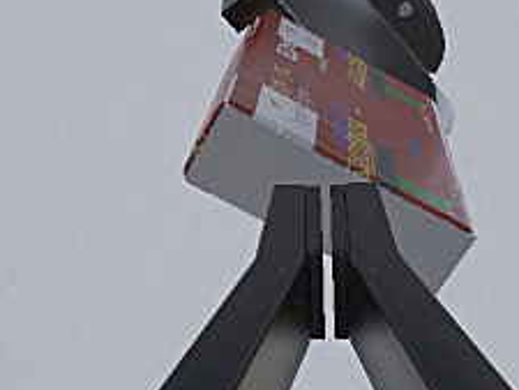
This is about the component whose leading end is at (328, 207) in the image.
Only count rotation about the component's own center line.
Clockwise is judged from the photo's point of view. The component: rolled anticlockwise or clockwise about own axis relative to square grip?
anticlockwise
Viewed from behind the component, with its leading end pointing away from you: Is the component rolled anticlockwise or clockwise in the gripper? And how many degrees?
21 degrees clockwise
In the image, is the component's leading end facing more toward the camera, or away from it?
toward
